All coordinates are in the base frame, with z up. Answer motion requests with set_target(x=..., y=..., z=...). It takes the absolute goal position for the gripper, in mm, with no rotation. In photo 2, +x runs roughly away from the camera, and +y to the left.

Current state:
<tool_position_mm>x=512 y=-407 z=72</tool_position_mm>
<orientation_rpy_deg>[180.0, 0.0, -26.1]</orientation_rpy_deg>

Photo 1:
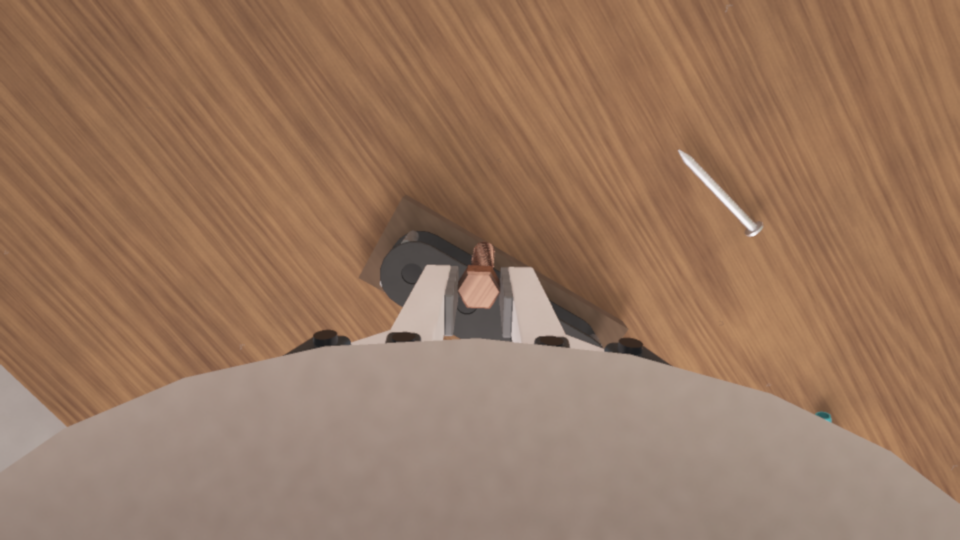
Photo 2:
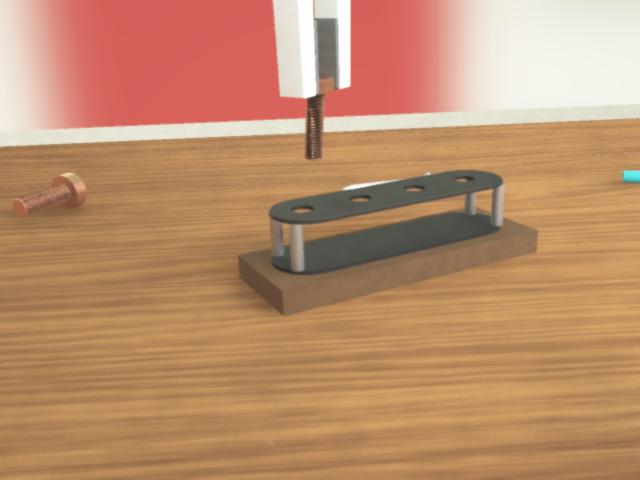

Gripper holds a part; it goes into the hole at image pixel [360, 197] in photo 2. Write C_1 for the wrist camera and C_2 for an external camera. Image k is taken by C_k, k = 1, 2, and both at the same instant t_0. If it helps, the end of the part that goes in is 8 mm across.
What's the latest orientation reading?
[180.0, 0.0, -26.1]
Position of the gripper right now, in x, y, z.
x=512 y=-407 z=72
